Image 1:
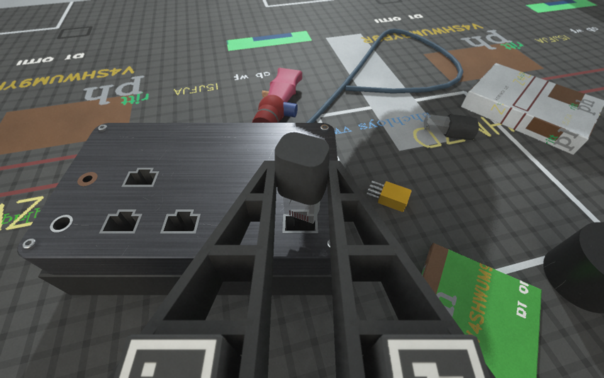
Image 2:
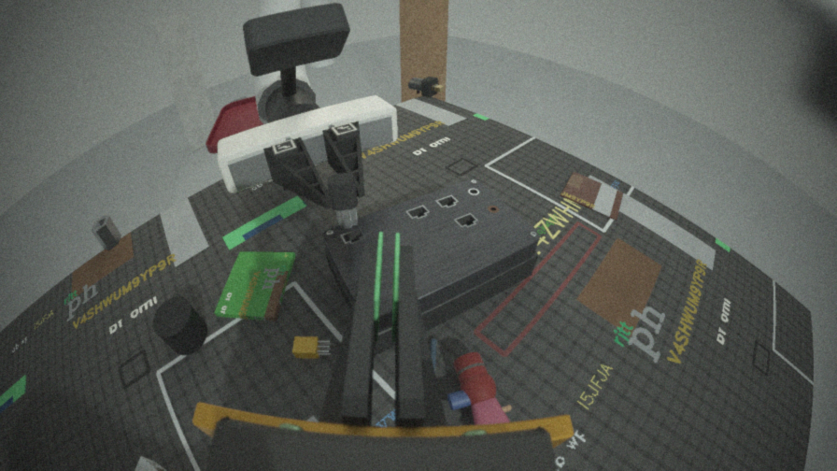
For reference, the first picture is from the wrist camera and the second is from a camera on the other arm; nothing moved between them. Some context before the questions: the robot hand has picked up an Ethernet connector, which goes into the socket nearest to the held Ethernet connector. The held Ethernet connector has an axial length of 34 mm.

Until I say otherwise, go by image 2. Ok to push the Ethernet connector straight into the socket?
Not yet. Twist the Ethernet connector 22° counterclockwise, as seen from its top. Move the Ethernet connector 0.0011 m right and 0.0014 m towards the camera. Then guide it straight in.
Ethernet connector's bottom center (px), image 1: (302, 212)
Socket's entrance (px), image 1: (300, 223)
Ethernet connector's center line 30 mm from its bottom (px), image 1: (302, 157)
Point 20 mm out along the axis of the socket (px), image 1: (299, 193)
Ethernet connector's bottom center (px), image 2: (348, 222)
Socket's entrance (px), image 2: (352, 235)
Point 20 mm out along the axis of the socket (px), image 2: (348, 212)
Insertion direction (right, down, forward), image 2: [0.00, 0.72, 0.69]
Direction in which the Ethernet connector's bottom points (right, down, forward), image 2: [0.01, 0.73, 0.69]
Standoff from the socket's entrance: 0.0105 m
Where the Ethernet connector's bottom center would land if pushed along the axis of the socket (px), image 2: (350, 234)
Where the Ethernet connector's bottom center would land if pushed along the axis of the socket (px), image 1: (302, 226)
